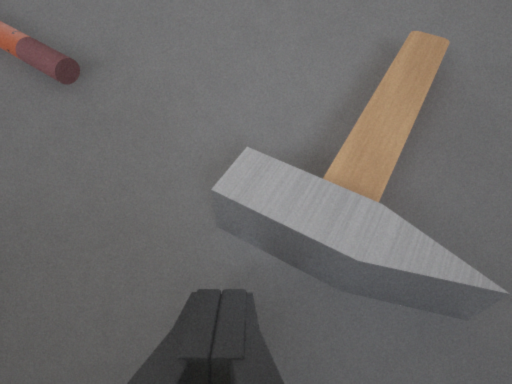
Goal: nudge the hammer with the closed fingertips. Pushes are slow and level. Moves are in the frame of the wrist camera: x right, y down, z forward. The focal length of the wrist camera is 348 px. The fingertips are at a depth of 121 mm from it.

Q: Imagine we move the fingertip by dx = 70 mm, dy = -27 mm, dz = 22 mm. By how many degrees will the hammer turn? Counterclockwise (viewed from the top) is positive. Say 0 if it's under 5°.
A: 33

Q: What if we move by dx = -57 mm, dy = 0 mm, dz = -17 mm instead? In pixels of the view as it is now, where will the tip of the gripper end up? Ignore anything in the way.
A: [23, 336]
